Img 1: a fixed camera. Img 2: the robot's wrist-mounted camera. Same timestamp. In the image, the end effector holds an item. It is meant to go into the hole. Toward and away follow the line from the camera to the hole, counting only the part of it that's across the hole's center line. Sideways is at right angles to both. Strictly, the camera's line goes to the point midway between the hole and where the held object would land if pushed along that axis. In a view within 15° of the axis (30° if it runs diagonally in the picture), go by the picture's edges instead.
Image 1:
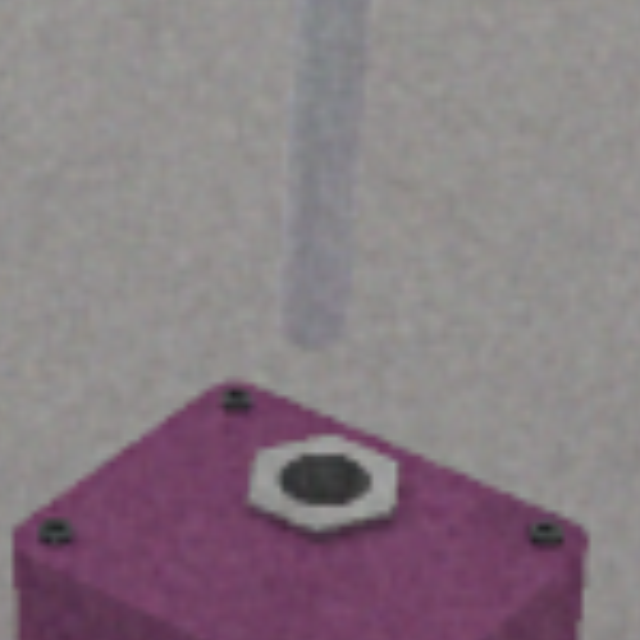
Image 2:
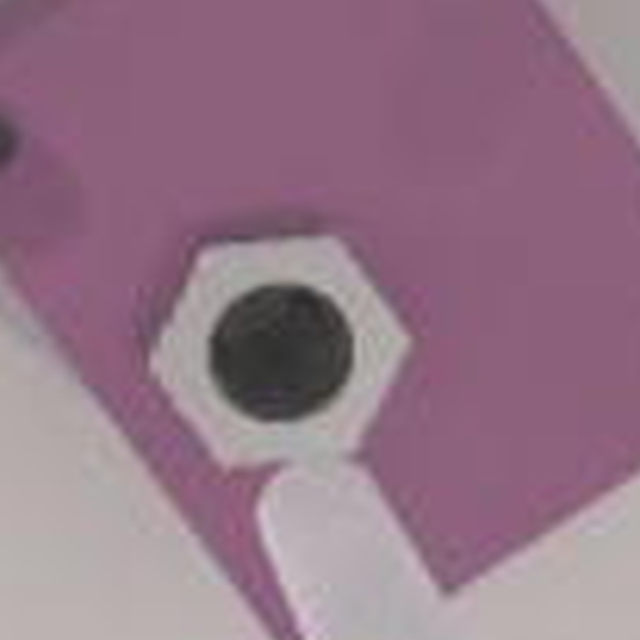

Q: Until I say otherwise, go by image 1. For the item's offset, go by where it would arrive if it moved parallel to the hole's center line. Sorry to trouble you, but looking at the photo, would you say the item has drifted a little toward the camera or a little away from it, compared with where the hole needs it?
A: away
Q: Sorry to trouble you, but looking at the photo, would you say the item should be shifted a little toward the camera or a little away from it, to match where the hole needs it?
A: toward
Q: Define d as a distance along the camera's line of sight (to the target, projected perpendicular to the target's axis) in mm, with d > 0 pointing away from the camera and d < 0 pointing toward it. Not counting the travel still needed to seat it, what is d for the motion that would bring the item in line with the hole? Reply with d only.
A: -6.8
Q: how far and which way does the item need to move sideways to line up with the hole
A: 2.1 mm right
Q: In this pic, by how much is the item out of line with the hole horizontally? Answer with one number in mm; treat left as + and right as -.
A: +2.1 mm
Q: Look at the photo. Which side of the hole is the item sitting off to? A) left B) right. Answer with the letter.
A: A
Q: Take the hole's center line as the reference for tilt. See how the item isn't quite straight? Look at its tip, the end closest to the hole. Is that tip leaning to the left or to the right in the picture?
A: Left
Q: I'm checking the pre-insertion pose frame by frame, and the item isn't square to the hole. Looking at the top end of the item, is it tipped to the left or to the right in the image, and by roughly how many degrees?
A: To the right, about 2.1°
